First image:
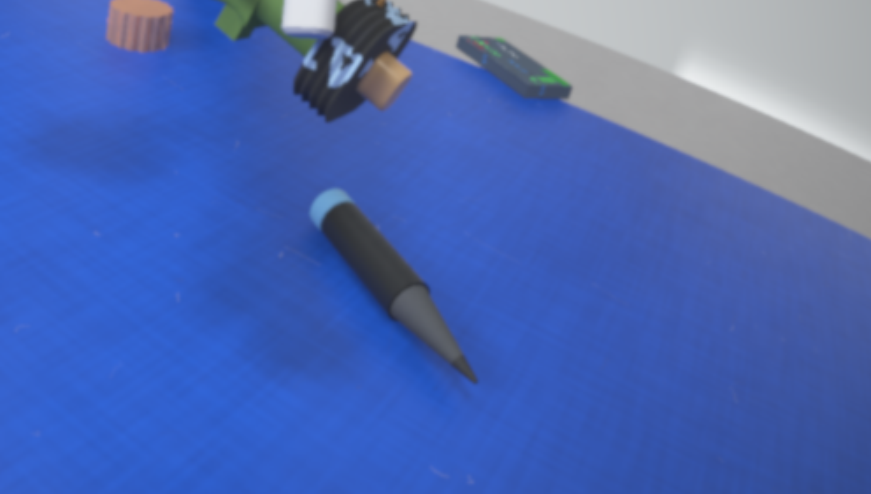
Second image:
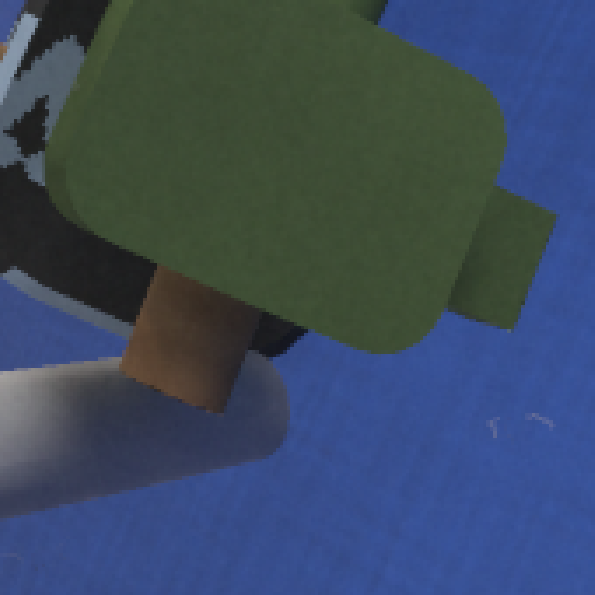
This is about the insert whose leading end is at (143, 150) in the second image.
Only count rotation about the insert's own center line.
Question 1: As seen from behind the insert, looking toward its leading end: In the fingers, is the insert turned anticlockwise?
No
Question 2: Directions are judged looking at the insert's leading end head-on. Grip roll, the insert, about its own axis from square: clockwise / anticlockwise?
Anticlockwise
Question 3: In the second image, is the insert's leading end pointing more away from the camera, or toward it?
Away
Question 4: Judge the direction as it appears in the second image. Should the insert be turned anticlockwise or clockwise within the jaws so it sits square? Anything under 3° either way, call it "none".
Anticlockwise
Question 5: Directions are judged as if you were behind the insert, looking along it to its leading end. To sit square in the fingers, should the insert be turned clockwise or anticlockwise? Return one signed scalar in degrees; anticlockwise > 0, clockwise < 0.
+24
